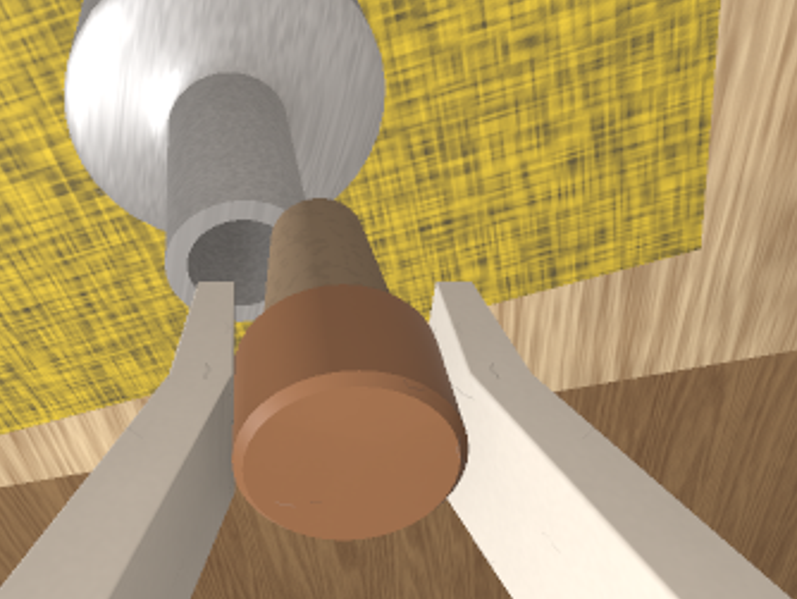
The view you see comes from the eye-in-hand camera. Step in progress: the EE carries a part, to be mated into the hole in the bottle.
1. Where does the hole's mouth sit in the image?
(241, 264)
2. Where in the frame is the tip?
(317, 239)
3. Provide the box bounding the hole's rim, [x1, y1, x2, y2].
[187, 219, 295, 305]
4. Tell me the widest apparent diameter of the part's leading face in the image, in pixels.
93
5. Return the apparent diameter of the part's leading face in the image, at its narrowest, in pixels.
79
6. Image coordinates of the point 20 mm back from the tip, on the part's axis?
(329, 324)
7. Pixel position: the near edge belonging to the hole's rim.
(232, 220)
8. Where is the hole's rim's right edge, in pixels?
(295, 256)
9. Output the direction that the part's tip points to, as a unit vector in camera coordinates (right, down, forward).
[0.00, -0.56, 0.83]
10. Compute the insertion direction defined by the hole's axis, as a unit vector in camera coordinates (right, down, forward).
[-0.06, -0.64, 0.77]
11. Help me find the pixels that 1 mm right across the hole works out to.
6.6
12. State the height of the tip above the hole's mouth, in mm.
6.6
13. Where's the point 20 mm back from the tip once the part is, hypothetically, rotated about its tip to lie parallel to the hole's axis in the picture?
(339, 337)
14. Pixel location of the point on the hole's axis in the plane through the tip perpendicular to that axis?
(244, 292)
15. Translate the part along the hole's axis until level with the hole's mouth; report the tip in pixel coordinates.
(311, 213)
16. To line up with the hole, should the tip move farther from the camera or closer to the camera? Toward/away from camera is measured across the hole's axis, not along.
farther
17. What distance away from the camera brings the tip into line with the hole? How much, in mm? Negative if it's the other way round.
7.4
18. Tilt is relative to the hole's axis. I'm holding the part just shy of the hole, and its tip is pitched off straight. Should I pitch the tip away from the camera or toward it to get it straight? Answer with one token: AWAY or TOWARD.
TOWARD
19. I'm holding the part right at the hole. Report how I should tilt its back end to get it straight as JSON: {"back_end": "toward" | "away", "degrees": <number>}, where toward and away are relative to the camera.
{"back_end": "away", "degrees": 6}
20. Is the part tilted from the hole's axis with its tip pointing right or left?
right
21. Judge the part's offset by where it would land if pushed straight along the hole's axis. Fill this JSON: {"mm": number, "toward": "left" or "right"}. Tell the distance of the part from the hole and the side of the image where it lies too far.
{"mm": 11.4, "toward": "right"}
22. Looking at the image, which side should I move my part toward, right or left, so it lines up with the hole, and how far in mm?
Left, 11.4 mm
